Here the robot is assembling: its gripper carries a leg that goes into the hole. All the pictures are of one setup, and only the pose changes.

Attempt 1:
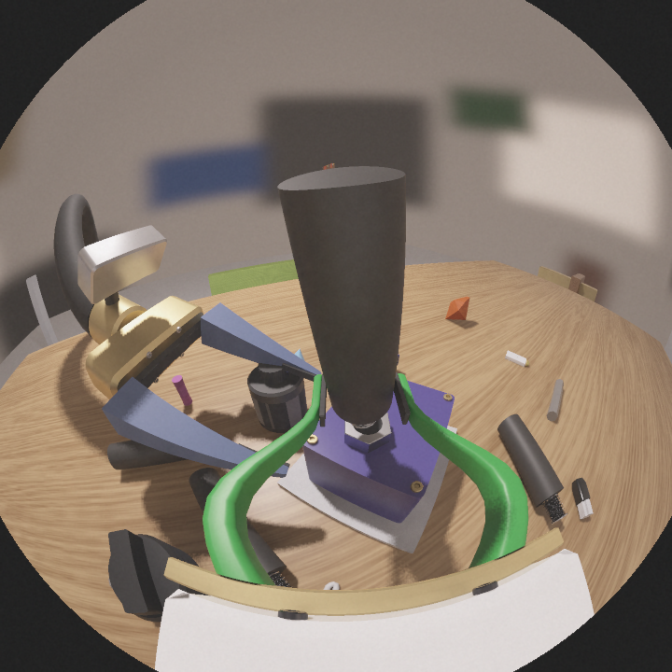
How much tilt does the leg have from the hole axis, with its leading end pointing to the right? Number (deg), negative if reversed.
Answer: 3
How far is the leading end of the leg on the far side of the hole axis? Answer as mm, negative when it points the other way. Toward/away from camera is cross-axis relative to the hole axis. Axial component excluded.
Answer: -6.6
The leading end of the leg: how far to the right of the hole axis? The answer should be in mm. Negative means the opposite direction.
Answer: -3.1
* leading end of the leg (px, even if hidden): (362, 415)

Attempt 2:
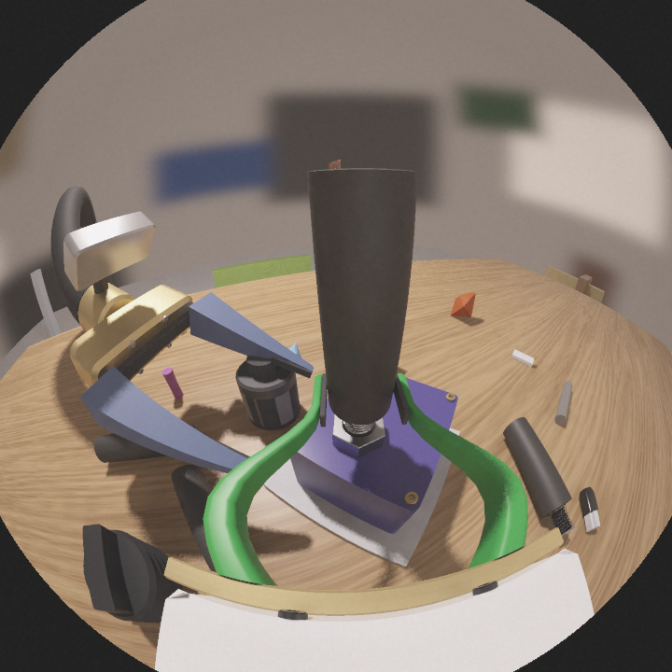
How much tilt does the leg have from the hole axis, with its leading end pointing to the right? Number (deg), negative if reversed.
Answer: 1
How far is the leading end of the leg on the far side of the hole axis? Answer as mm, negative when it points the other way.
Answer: 0.0
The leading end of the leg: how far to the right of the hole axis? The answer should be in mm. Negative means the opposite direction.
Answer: -0.1
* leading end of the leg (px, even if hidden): (358, 421)

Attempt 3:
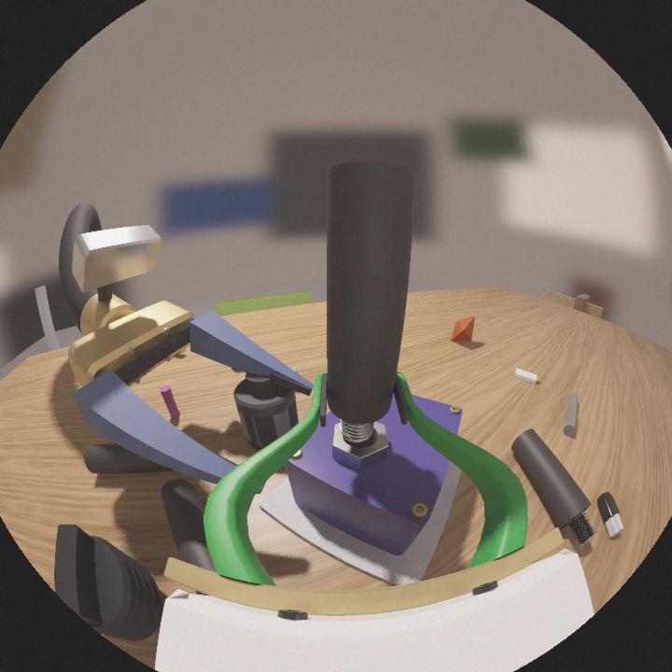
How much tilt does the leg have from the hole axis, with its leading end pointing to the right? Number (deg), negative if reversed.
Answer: -1
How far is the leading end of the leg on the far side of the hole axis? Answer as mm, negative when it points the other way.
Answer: 1.6
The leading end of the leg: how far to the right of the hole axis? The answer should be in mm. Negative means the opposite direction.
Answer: -2.0
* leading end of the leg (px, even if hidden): (356, 430)

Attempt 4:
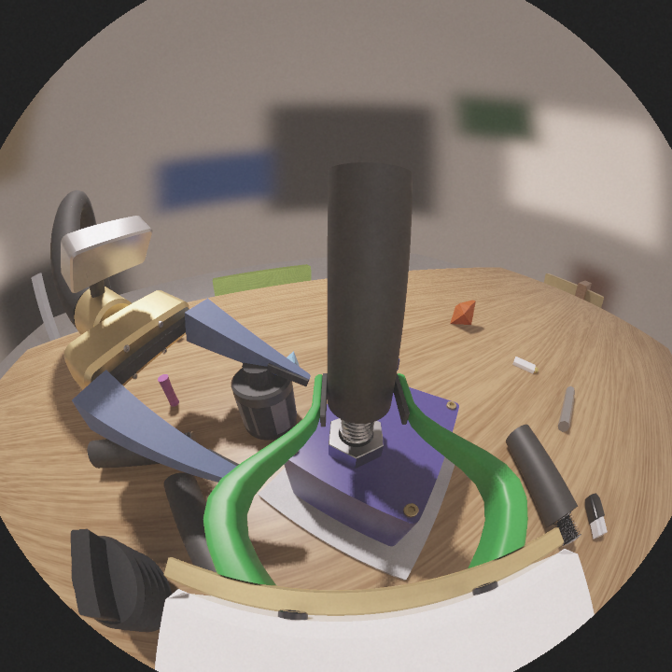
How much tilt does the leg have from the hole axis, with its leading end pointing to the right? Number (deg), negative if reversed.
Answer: 0
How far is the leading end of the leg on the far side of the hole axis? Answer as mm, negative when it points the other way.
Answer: -0.5
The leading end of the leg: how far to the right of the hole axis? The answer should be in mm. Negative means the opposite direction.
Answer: 0.1
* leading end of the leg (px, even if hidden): (356, 431)

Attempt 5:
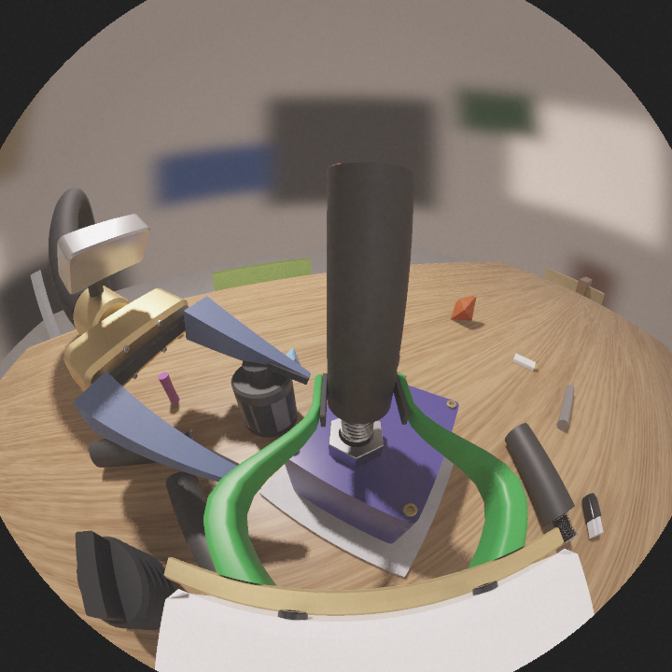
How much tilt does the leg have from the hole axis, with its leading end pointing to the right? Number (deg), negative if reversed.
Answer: 0
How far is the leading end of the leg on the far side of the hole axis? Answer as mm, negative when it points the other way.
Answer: 0.0
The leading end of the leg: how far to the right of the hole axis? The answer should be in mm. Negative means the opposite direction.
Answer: 0.0
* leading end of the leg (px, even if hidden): (356, 430)

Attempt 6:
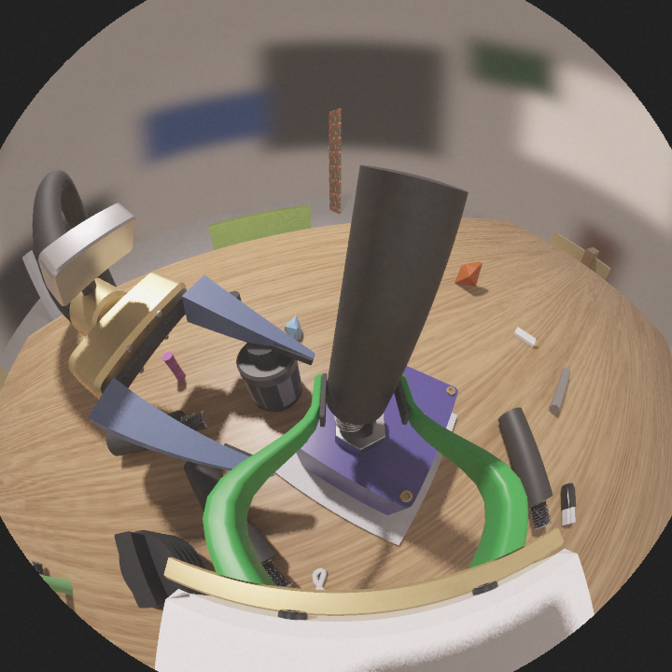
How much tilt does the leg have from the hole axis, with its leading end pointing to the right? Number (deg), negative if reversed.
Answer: -6
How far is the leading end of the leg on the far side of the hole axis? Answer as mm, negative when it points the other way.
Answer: -1.3
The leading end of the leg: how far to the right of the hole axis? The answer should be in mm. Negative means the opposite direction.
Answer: -5.9
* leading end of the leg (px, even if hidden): (349, 419)

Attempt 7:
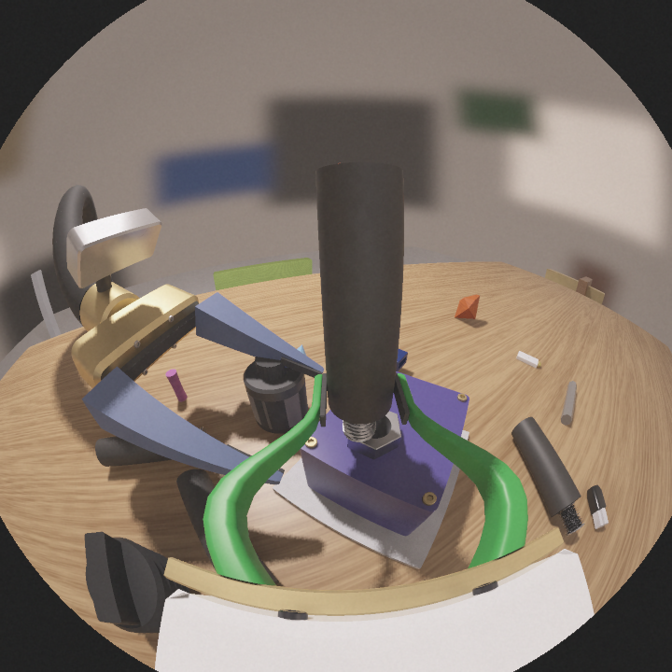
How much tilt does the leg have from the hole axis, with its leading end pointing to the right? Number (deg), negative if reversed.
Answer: 2
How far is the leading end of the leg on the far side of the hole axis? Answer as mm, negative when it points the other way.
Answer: -5.1
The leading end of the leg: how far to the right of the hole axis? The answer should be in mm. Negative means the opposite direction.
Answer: -7.1
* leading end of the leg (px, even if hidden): (359, 430)

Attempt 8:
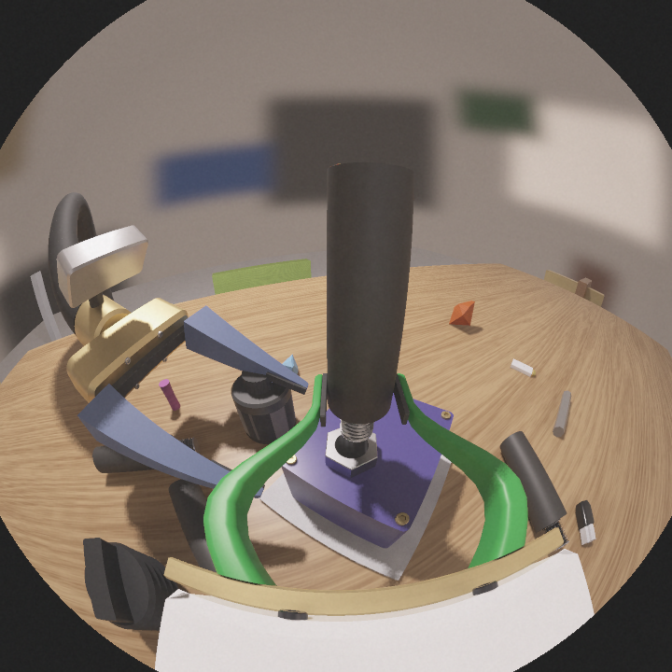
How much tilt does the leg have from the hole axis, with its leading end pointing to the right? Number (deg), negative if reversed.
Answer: 0
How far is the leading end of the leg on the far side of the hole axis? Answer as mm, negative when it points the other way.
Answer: 1.8
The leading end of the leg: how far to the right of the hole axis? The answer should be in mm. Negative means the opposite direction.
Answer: 1.7
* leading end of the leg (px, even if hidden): (356, 430)
